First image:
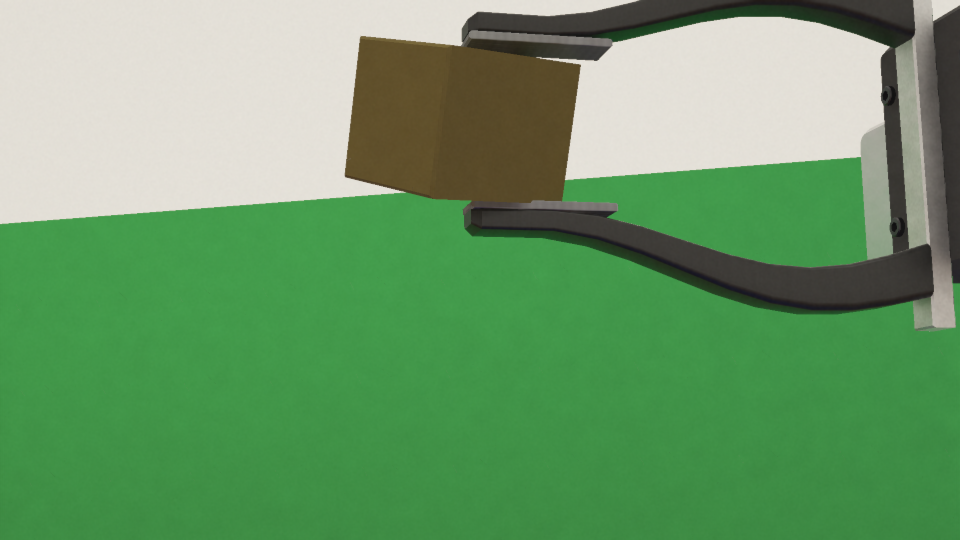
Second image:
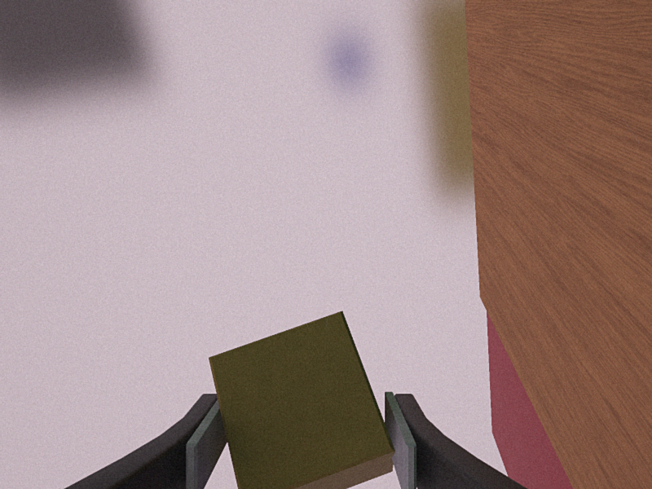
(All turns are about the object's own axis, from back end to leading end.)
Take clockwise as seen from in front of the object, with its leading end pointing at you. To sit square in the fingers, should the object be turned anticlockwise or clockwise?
anticlockwise
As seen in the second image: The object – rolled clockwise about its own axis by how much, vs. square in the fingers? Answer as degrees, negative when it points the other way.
-18
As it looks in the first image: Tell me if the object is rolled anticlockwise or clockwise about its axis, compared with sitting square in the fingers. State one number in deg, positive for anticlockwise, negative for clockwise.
-18
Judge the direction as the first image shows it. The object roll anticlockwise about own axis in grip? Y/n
no
